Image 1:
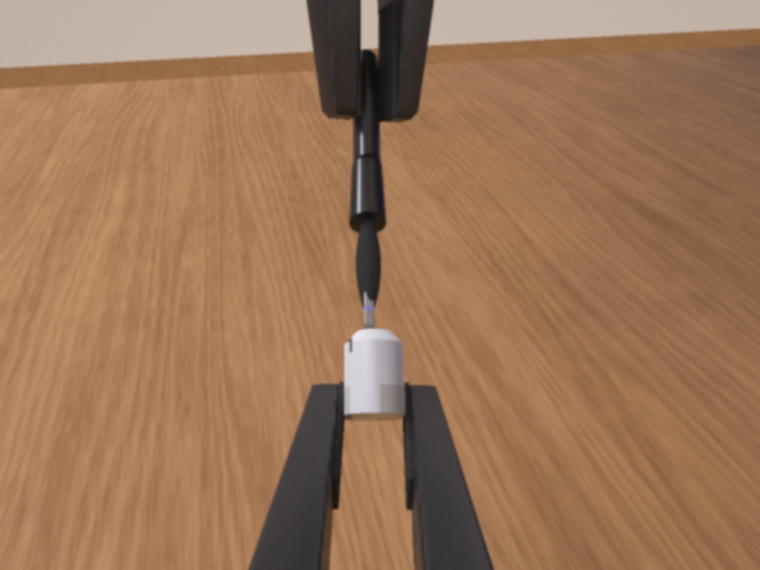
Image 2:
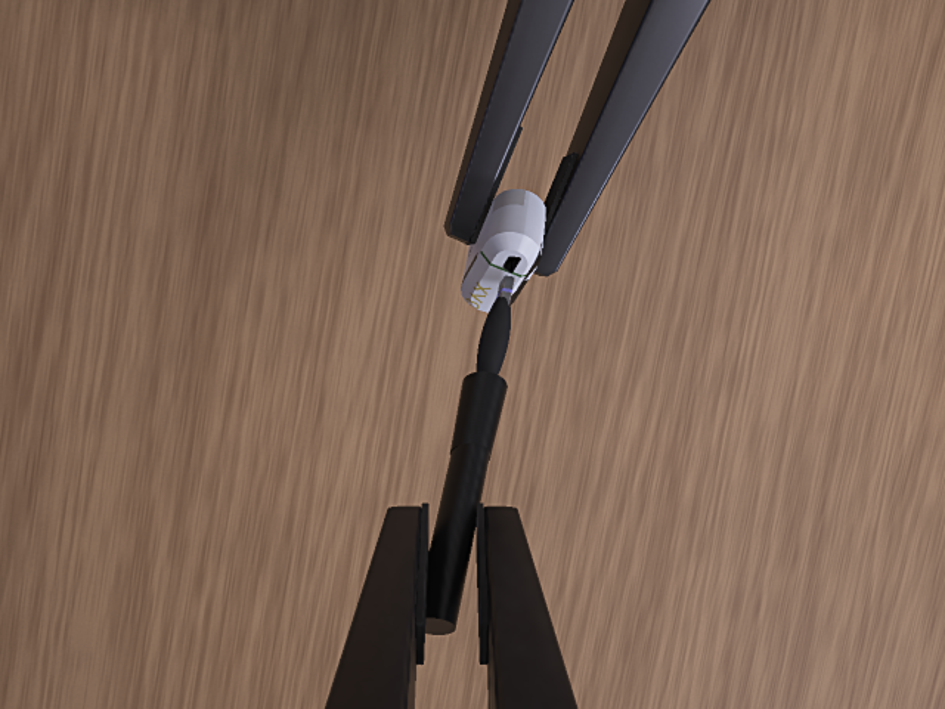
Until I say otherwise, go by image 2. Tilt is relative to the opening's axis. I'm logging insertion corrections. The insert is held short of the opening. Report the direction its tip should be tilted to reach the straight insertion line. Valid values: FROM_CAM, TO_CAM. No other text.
FROM_CAM
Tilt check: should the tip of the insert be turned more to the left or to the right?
left
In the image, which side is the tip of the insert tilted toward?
Right
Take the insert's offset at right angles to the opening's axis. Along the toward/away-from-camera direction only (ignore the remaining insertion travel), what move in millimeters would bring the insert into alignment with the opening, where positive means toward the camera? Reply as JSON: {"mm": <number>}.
{"mm": 3.2}
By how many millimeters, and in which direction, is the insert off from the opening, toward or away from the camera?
3.2 mm away from the camera
